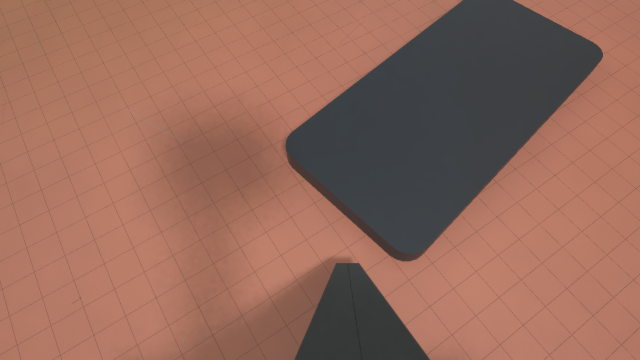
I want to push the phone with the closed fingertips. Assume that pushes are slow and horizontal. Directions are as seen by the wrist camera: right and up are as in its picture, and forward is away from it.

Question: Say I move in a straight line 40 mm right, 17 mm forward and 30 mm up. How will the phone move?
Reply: It slides, and turns counterclockwise by about 10° (seen from above).

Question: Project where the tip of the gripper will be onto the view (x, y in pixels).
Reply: [436, 190]
